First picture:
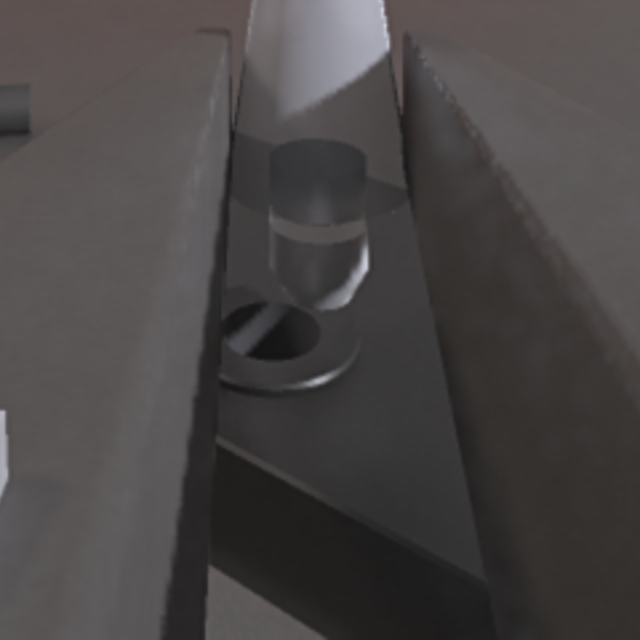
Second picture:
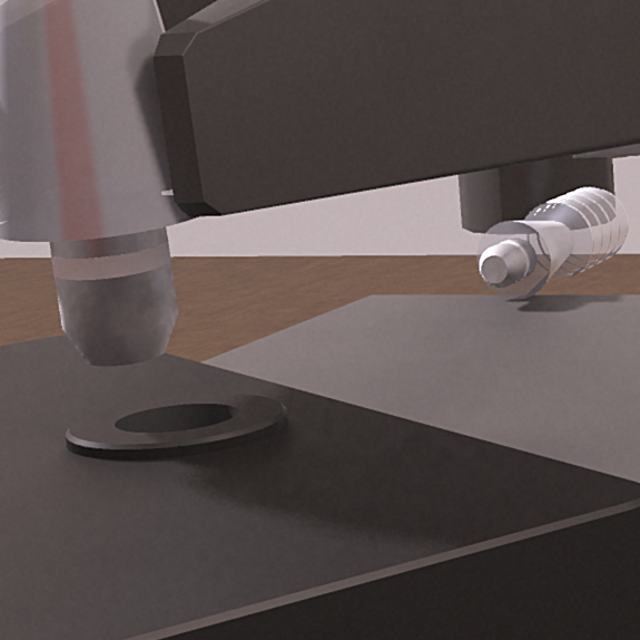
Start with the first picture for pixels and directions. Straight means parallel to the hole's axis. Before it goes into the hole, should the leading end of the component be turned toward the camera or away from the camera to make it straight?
away

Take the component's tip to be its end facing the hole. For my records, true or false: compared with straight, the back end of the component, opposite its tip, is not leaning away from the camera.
False

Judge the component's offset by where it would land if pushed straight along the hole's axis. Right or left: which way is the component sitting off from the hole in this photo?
right

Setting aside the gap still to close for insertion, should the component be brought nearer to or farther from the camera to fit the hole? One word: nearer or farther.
farther

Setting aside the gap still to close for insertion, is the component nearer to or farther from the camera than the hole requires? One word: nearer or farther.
nearer
